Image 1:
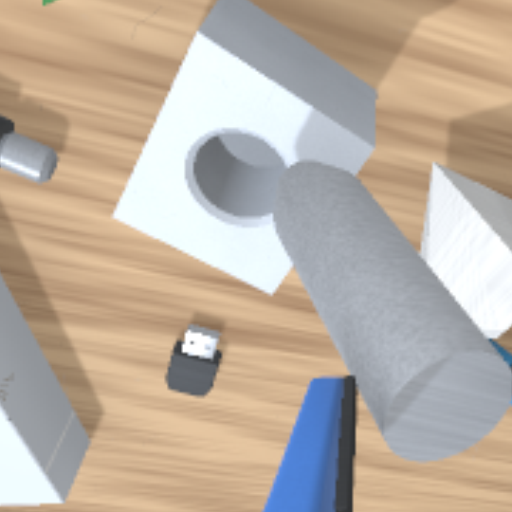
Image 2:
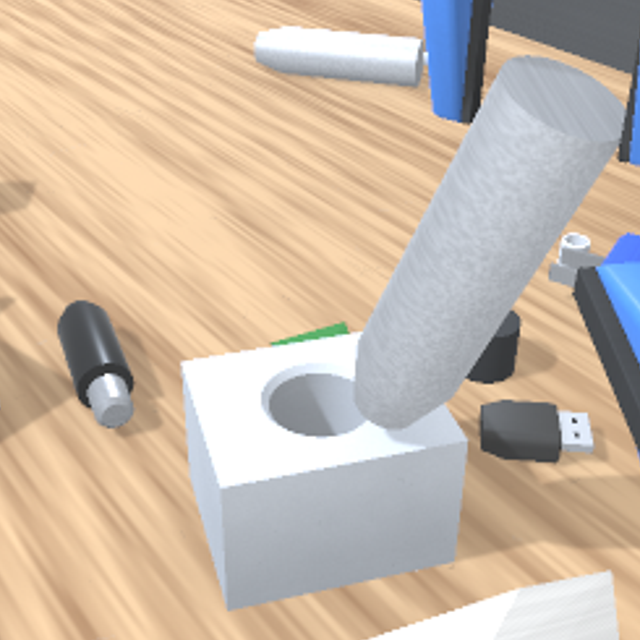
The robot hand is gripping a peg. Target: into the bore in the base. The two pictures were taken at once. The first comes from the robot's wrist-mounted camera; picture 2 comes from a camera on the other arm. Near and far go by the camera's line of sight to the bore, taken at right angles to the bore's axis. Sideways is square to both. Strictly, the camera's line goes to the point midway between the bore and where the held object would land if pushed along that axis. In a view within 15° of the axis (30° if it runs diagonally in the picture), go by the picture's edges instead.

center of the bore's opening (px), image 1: (241, 180)
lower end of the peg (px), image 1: (306, 189)
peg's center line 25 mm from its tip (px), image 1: (336, 234)
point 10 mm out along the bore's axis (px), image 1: (235, 199)
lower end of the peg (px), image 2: (385, 402)
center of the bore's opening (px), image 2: (319, 398)
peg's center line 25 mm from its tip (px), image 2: (426, 331)
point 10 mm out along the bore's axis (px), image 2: (320, 364)
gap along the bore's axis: 7.0 mm
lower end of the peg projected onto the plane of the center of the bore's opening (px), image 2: (383, 425)
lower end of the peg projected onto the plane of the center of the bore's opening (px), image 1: (308, 176)

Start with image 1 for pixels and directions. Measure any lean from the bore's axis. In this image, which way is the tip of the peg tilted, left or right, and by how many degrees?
Left, 18.9 degrees

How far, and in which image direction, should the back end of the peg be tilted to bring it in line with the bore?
18.9° to the left

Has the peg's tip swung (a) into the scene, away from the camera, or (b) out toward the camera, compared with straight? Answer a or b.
a

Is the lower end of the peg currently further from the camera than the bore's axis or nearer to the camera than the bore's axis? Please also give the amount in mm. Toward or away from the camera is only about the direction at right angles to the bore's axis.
nearer, 7.5 mm

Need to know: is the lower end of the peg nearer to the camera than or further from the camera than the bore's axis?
nearer

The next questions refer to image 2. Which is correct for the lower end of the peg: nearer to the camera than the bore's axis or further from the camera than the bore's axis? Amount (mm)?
nearer, 9.4 mm
